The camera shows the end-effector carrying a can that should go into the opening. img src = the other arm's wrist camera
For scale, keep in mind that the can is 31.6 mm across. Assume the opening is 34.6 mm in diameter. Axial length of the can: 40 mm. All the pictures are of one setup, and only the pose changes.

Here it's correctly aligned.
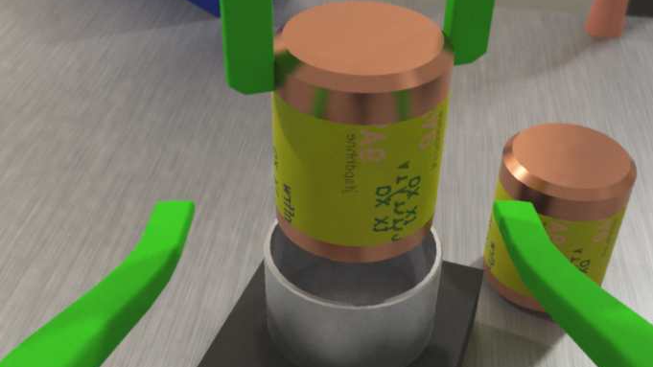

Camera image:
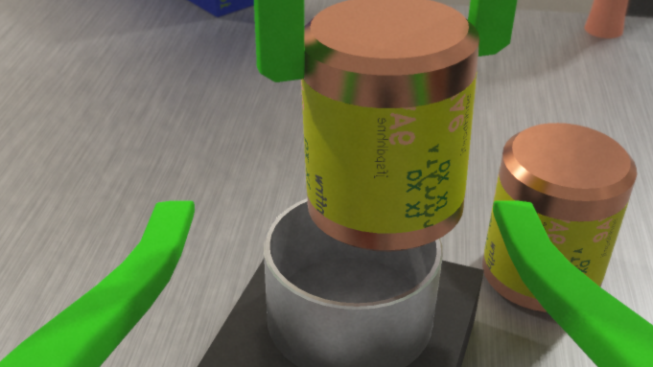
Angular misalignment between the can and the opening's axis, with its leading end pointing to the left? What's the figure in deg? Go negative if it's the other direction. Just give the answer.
-2
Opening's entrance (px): [353, 243]

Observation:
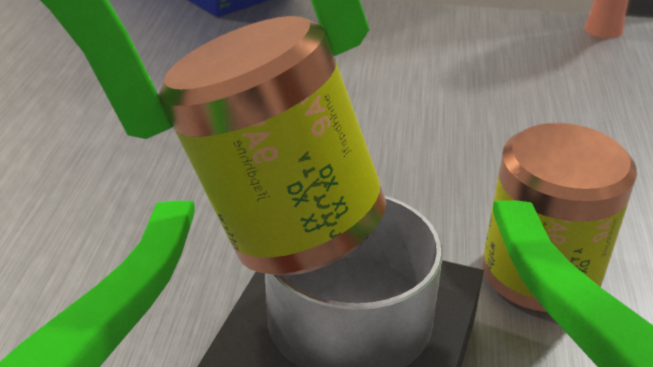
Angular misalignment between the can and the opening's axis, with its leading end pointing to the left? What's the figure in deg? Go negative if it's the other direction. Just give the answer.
-20
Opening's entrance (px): [353, 243]

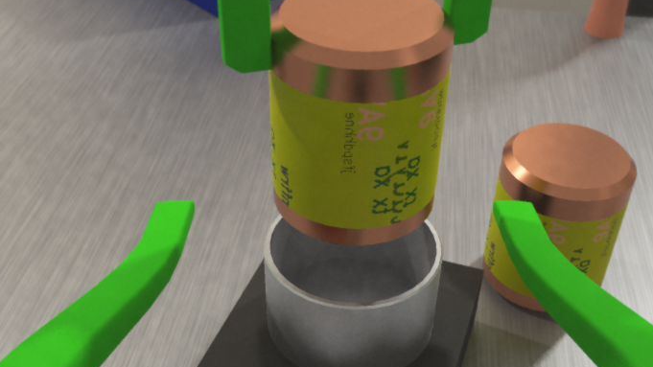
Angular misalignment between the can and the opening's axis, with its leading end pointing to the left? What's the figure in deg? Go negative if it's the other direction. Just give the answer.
0
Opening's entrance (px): [353, 243]

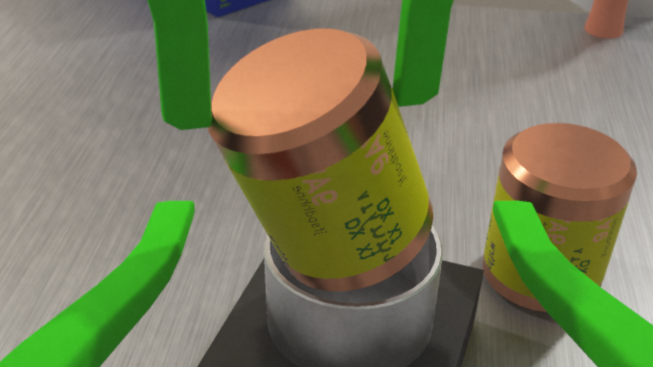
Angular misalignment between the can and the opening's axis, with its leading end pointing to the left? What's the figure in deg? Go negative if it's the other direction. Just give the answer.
-19
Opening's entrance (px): [353, 243]
